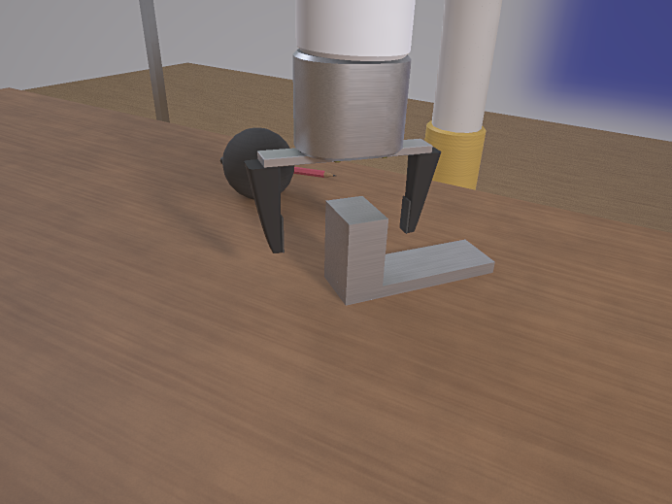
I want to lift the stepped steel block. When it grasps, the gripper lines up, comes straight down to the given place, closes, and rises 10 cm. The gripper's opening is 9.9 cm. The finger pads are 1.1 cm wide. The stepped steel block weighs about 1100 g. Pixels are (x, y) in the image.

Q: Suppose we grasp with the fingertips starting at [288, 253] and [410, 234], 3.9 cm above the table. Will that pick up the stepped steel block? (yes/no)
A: yes
